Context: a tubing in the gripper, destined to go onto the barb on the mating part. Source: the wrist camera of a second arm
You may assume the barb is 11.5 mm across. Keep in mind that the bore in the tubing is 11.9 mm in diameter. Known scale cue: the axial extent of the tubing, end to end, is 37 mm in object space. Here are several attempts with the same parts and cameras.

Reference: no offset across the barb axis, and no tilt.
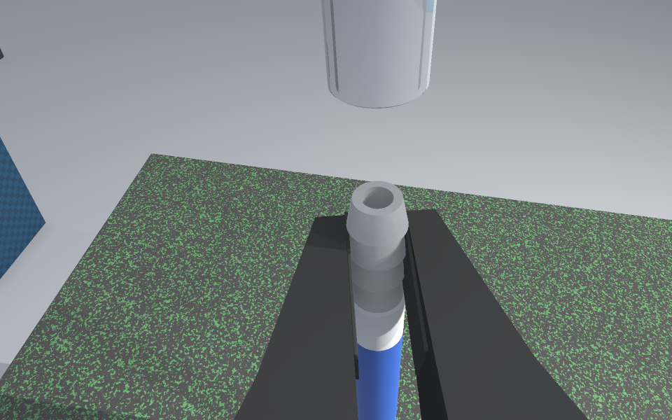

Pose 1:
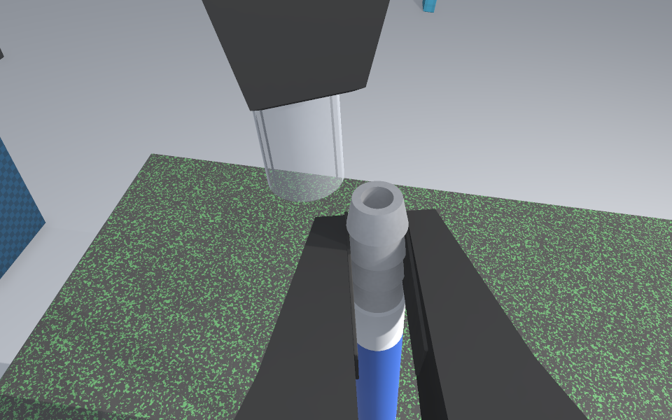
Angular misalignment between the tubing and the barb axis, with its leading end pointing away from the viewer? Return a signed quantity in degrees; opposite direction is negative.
0
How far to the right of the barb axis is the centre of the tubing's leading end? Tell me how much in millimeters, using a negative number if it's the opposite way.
-12.5
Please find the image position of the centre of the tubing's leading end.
(306, 177)
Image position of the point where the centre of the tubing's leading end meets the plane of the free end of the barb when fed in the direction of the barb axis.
(306, 177)
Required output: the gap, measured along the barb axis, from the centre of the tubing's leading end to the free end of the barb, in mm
0.1 mm

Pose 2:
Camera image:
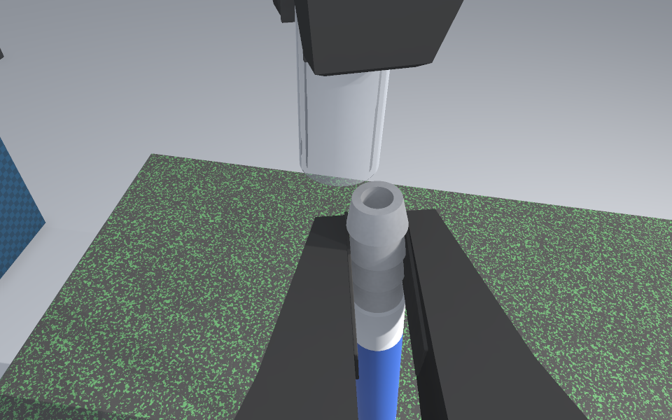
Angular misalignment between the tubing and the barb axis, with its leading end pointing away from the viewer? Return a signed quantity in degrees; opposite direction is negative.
-2
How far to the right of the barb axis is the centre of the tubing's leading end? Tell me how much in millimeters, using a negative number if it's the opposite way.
-6.5
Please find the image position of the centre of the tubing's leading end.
(339, 162)
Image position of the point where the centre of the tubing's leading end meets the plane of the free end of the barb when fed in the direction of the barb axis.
(340, 177)
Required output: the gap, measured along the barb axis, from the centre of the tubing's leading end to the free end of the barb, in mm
3.5 mm

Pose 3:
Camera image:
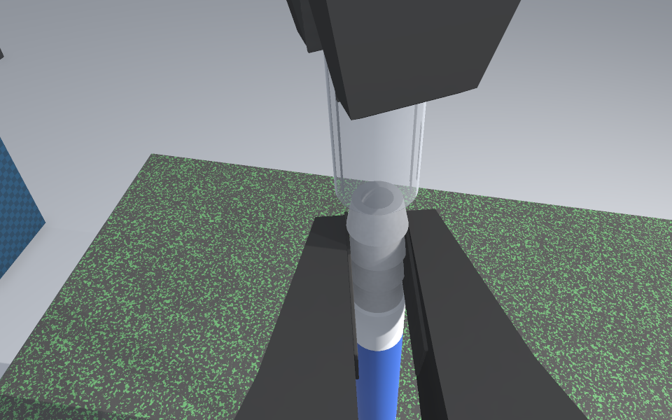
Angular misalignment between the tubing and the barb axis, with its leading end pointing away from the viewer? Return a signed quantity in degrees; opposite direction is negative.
0
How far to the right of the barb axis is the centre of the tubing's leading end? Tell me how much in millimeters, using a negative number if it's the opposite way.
-0.2
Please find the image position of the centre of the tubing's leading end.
(376, 187)
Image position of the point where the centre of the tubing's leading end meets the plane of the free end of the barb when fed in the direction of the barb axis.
(376, 197)
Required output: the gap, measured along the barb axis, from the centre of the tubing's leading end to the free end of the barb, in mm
2.4 mm

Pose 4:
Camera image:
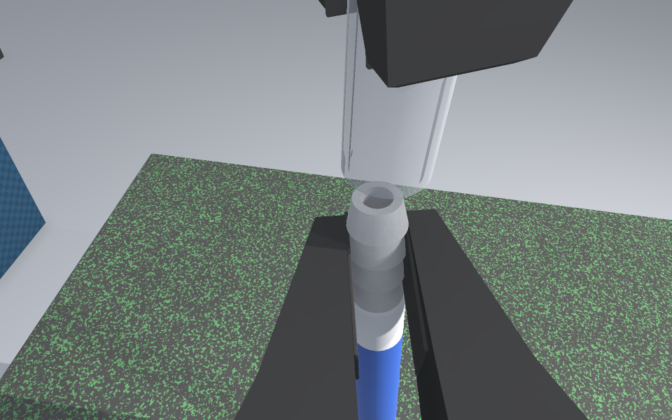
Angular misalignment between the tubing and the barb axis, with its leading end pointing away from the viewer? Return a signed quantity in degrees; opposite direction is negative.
4
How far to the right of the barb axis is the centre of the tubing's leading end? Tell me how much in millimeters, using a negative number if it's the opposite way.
1.4
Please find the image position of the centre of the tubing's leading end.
(386, 167)
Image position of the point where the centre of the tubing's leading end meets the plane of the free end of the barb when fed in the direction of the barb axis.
(385, 208)
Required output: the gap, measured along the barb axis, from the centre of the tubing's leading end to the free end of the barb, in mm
9.0 mm

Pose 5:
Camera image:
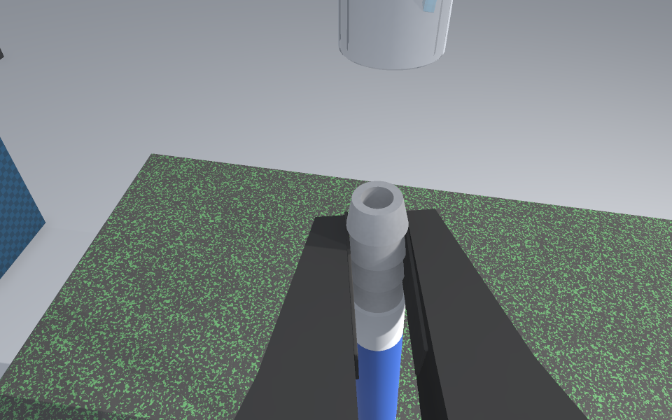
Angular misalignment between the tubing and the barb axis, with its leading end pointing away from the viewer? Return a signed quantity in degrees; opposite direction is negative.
-1
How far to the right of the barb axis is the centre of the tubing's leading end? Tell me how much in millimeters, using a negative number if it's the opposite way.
1.8
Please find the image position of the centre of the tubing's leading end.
(391, 47)
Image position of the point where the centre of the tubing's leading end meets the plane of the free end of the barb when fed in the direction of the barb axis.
(387, 194)
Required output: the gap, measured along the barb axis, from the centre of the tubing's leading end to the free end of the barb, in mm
26.5 mm

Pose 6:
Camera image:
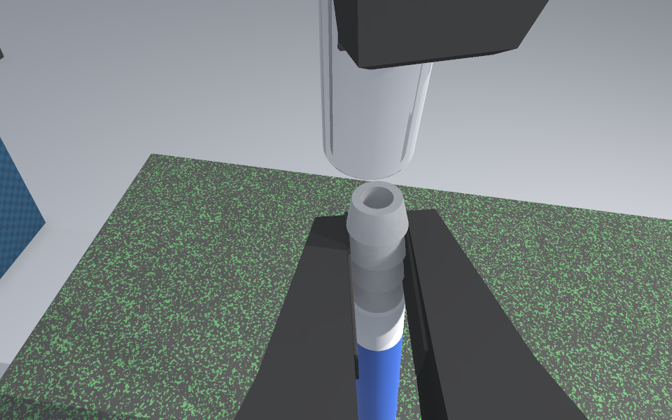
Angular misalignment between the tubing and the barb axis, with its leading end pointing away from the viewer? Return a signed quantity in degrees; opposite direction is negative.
12
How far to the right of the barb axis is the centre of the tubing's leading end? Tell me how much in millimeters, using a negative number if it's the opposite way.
-1.4
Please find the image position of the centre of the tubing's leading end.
(368, 145)
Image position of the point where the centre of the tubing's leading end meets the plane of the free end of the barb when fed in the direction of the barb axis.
(369, 199)
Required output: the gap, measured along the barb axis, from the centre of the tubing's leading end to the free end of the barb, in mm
11.6 mm

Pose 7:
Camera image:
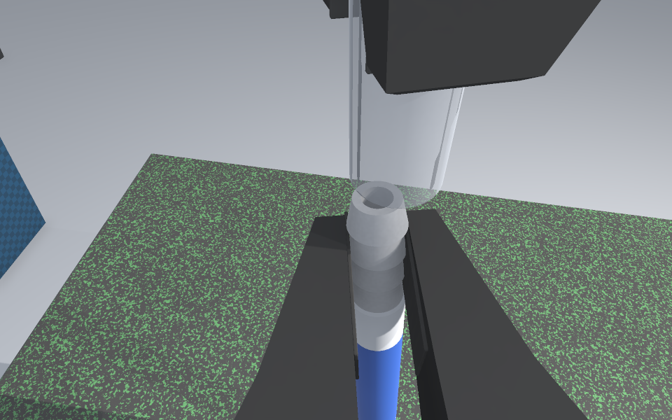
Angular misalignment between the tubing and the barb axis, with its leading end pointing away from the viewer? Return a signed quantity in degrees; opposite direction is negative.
6
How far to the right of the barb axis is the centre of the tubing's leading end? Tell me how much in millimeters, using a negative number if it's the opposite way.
2.9
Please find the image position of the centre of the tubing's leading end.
(395, 174)
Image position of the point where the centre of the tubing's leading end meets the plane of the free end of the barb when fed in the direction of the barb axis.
(394, 216)
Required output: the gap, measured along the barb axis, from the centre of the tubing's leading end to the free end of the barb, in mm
9.1 mm
